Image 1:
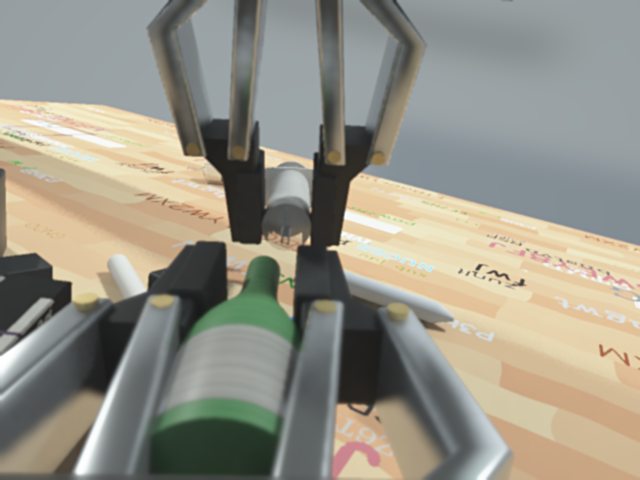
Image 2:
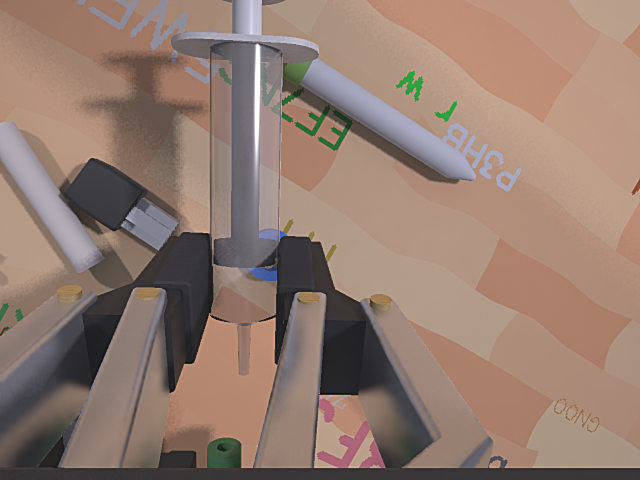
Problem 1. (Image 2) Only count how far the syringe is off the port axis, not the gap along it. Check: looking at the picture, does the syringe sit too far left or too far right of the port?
Too far right
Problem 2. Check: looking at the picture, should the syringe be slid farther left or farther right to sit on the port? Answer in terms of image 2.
Farther left
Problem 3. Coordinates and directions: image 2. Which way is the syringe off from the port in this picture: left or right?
right
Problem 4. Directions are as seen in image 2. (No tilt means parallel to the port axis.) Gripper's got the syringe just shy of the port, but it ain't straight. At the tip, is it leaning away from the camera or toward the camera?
Toward
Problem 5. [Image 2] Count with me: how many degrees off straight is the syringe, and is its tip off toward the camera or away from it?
3 degrees, toward the camera.
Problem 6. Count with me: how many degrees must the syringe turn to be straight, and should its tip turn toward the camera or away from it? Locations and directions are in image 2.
3 degrees, away from the camera.
